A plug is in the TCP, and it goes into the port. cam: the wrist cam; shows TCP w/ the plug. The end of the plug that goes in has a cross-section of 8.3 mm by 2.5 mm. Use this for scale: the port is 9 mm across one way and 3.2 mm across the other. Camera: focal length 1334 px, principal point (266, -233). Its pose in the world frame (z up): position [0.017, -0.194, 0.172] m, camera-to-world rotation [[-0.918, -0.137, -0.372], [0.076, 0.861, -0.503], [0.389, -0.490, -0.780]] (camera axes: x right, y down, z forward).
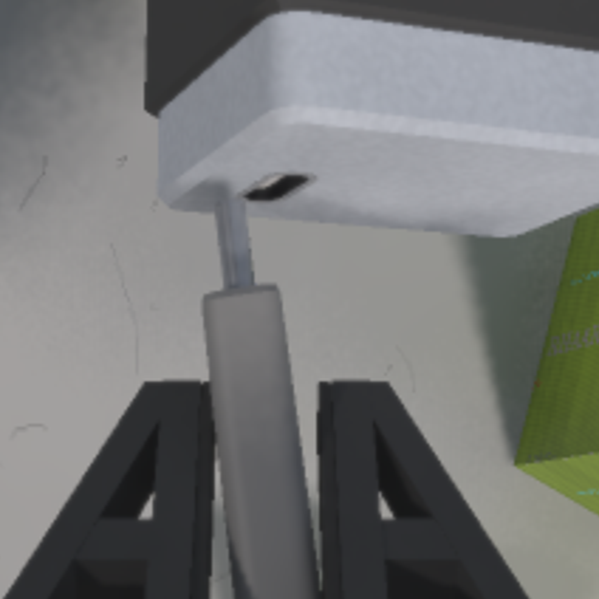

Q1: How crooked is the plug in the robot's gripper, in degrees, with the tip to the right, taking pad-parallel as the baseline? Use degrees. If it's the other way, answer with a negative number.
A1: -8
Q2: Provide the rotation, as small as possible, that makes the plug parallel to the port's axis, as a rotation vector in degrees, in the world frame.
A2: [0, 0, -8]
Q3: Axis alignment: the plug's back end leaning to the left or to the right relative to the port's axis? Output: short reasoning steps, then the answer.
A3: Tip at (229, 208)
20 mm back along its center line: (263, 480)
If it were straight, that would be at (230, 482)
The difference has a component of 32.2 px to the right
At about 13.28 px/mm, that's 32.2 / 13.28 = 2.4 mm
Its back end leans asin(2.4 / 20) = 7° that way, so its tip points to the left
Final answer: Right
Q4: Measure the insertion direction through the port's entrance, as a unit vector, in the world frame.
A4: [-0.06, -1.00, 0.00]
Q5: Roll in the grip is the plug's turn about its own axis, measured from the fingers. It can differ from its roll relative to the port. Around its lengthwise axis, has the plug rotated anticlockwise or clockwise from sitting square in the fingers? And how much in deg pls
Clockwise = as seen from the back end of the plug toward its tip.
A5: 0 deg
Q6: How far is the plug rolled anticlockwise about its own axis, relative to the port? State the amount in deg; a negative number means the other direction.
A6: 23
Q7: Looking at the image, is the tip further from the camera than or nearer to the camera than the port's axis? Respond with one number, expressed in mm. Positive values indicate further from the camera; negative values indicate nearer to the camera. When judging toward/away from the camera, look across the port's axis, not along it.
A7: -0.6
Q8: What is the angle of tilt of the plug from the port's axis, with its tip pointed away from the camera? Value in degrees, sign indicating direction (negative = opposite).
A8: -3
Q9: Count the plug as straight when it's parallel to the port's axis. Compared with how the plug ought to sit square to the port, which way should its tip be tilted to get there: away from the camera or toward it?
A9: Away from the camera
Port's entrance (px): (275, 187)
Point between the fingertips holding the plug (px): (266, 408)
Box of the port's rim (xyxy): [244, 173, 308, 200]
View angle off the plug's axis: 80 deg
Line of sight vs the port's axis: 76 deg
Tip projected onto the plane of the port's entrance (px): (229, 186)
